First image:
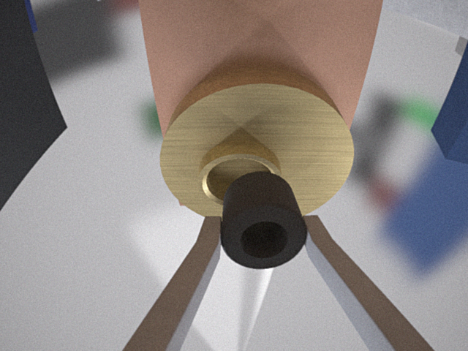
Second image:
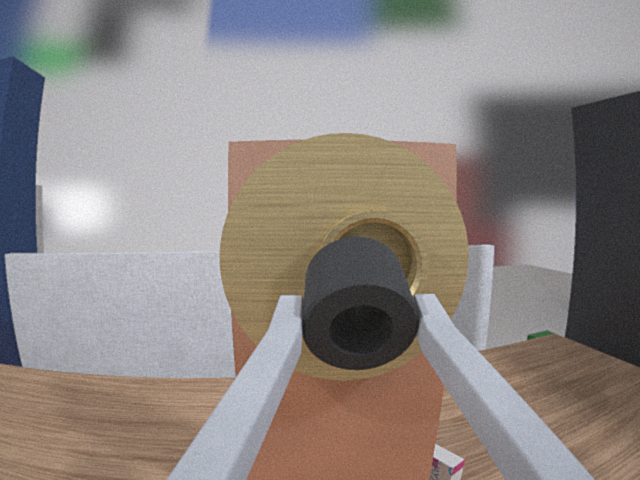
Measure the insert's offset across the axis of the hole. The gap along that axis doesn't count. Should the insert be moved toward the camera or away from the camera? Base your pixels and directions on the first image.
away from the camera
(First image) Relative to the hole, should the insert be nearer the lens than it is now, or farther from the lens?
Farther
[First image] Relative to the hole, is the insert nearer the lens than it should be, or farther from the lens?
Nearer
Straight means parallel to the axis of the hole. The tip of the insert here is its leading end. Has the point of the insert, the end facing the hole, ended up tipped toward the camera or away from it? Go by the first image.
Away from it
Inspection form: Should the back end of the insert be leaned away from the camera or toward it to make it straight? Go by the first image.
The back end should be leaned 20.9° away from the camera.
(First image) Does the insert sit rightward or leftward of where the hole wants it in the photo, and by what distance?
Rightward, 10 mm
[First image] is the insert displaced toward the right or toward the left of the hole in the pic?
toward the right
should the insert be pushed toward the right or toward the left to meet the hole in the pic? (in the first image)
toward the left
